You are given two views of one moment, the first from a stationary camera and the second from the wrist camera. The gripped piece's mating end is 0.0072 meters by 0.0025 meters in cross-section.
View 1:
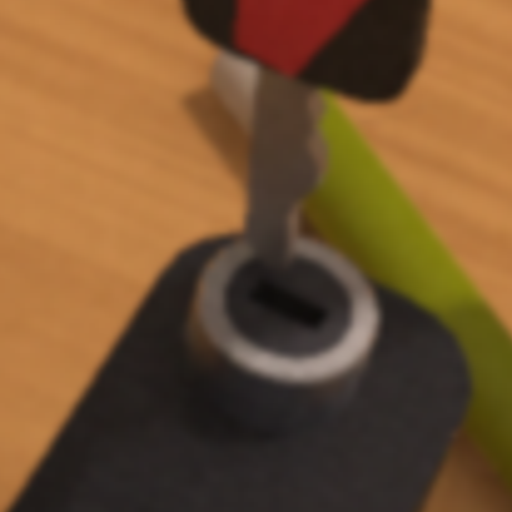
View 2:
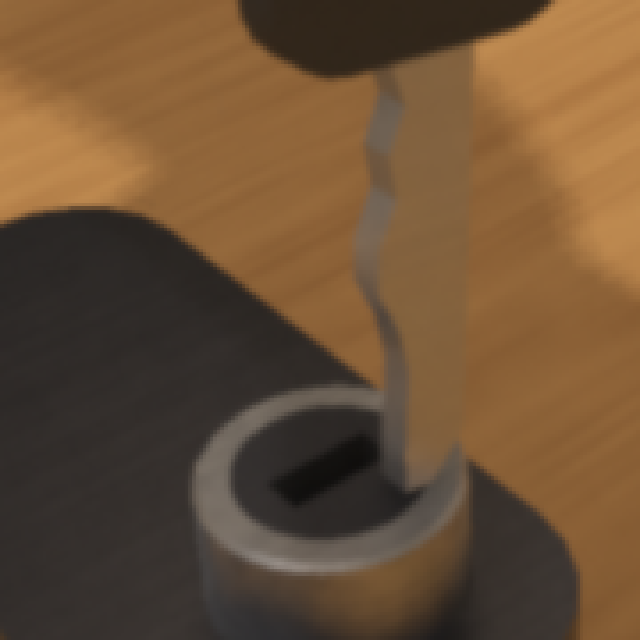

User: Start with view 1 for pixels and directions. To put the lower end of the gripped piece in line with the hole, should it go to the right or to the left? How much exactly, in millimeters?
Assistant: 2.3 mm right
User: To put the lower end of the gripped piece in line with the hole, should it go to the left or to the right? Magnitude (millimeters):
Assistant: 2.3 mm right
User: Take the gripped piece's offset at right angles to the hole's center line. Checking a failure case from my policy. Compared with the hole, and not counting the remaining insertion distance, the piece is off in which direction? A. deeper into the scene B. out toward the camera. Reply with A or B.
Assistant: A
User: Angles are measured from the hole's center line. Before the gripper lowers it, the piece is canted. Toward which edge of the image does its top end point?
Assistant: Left
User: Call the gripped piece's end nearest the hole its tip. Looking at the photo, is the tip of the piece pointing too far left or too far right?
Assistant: It's pointing too far right.
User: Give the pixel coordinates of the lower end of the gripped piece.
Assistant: [279, 259]
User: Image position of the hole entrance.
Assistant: [288, 305]
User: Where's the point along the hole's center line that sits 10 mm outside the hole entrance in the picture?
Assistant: [309, 244]
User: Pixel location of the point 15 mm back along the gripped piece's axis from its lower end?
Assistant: [288, 165]
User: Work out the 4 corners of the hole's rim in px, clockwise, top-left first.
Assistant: [259, 277], [330, 311], [317, 333], [246, 298]
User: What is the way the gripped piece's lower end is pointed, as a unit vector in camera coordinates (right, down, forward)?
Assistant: [0.07, 0.54, 0.84]
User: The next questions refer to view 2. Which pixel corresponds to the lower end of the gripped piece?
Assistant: [407, 477]
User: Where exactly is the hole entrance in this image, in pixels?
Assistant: [329, 469]
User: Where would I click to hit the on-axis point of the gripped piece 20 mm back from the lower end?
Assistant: [412, 197]
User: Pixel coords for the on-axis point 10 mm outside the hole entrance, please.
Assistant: [319, 346]
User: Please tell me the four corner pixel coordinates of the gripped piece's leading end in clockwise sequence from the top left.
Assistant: [382, 474], [408, 463], [432, 480], [406, 492]
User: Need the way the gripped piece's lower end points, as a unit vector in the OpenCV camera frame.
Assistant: [-0.01, 0.93, 0.36]
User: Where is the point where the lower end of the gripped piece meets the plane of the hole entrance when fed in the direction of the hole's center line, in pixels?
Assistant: [407, 482]
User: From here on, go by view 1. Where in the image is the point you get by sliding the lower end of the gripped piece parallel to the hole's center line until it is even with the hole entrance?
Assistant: [278, 262]
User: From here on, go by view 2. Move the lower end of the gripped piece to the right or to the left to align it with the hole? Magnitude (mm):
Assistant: 5.0 mm left
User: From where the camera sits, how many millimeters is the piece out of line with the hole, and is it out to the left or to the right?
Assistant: 5.0 mm, to the right
